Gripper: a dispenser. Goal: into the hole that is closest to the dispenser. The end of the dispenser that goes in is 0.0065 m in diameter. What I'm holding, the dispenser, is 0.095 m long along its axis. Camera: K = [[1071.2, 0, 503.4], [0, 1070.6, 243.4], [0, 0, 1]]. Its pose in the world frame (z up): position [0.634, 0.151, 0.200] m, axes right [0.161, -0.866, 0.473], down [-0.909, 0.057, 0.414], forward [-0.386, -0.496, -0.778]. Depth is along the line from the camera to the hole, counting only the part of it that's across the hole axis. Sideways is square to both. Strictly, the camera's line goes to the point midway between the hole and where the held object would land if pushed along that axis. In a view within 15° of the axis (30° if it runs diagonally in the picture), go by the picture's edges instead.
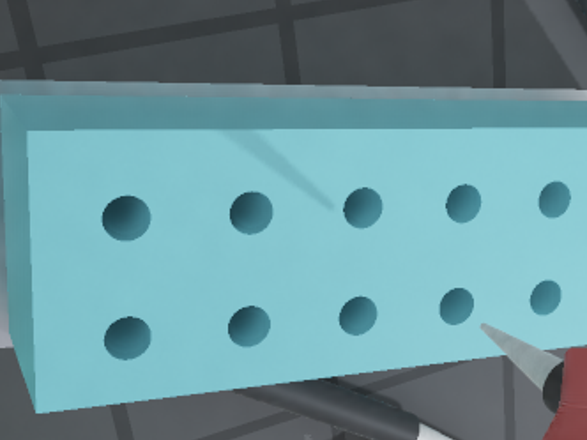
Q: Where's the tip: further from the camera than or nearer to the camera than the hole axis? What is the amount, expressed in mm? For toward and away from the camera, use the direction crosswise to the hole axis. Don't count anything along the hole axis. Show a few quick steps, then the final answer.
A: Tip at (483, 326), hole at (456, 306)
Gap along the axis ≈ 16.7 mm
Pushed straight in, it lands at (440, 297)
Its miss has a component of 18.5 px nearer to the camera
Scale that way ≈ 4.52 px/mm
Offset = 18.5 / 4.52 = 4.1 mm
=> Nearer, 4.1 mm
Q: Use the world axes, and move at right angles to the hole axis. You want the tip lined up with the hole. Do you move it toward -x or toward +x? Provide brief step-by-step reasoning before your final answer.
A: Move toward the bottom of the picture ≈ -0.3 mm, along [-0.82, 0.56, 0.14]
Move further from the camera ≈ 4.1 mm, along [-0.55, -0.83, 0.10]
x: -0.3 × -0.82 + 4.1 × -0.55 = -2.0 mm
=> -x
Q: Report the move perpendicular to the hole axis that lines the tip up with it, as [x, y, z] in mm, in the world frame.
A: [-2.0, -3.6, 0.3]
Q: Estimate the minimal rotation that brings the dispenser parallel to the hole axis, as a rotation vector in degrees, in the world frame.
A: [0, 2, 0]
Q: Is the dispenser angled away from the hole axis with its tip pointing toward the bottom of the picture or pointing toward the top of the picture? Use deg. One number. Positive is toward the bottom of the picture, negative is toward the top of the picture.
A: -1
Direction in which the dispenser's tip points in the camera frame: [-0.49, -0.28, 0.82]
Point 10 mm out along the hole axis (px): (482, 323)
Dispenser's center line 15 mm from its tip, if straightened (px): (527, 355)
